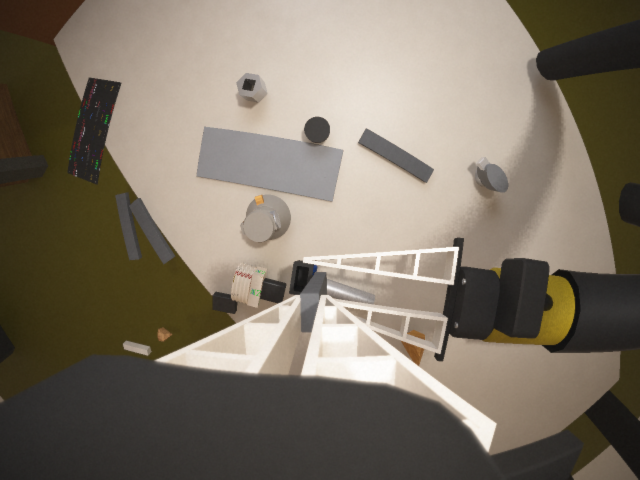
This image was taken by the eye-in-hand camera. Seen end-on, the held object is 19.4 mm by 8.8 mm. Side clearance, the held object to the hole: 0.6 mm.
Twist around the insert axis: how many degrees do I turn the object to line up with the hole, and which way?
9°, clockwise
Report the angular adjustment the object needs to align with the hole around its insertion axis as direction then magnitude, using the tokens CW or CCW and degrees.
CW 9
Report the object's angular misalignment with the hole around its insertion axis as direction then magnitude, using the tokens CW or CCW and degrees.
CCW 9
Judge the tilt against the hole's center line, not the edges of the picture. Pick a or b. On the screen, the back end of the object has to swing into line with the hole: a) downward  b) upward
b
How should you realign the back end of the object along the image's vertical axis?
Tilt it up
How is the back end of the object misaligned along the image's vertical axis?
Tilted down
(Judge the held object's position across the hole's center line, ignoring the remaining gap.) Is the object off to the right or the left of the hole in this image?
The right
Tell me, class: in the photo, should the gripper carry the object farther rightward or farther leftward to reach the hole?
It should carry it farther leftward.
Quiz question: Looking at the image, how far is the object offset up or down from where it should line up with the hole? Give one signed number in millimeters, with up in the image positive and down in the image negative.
-4 mm
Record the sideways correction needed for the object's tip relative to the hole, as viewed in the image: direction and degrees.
Left, 4°
